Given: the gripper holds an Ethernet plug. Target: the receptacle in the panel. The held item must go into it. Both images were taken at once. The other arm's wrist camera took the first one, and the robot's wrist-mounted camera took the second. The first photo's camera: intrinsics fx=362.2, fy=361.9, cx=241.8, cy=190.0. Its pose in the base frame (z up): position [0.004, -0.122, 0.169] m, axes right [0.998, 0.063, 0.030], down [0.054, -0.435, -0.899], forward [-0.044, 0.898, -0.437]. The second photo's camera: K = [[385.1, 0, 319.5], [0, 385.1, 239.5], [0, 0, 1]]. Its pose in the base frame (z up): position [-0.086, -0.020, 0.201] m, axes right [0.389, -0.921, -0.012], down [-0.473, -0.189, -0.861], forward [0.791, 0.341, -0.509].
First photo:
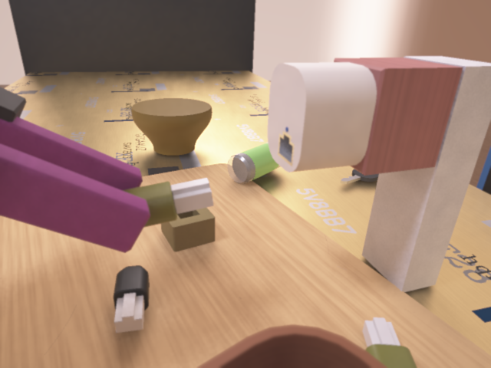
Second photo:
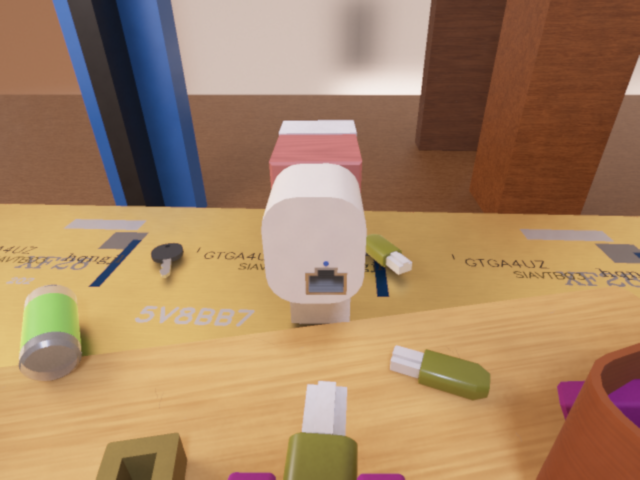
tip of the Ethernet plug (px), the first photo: [210, 192]
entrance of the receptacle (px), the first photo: [285, 149]
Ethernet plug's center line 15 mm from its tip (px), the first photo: [173, 199]
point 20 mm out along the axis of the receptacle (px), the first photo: [240, 153]
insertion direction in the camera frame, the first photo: [0.95, -0.11, 0.30]
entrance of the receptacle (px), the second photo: [326, 283]
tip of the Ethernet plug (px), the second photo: [327, 391]
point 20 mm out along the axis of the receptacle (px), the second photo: [326, 323]
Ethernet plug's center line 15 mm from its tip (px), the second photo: [323, 443]
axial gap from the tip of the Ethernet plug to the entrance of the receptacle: 32 mm
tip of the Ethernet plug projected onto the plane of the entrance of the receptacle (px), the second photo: [327, 317]
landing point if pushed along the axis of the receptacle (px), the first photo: [283, 183]

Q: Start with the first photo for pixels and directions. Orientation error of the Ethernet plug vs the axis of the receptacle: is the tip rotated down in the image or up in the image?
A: up

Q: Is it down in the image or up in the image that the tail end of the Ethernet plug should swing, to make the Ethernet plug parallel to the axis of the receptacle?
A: up

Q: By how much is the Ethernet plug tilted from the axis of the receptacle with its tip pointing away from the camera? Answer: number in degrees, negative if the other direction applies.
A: -7.2

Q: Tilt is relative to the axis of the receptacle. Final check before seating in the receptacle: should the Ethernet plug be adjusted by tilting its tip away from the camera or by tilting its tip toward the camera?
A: It should be adjusted by tilting its tip 7.2° away from the camera.

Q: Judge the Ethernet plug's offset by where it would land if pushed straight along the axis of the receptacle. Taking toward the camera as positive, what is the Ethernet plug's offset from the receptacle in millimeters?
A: -6 mm

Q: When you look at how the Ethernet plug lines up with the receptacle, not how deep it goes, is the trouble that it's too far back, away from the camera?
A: Yes

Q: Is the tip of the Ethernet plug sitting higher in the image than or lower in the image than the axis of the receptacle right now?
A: lower

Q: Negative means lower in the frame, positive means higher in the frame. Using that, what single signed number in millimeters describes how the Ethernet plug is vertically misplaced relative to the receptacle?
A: -14 mm

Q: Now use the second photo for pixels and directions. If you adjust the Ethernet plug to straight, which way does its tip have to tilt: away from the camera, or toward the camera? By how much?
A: Away from the camera, 8.1 degrees

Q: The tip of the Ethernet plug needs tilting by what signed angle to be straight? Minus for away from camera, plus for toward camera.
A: -8.1°

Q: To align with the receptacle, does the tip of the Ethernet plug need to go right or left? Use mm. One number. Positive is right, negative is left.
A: 0
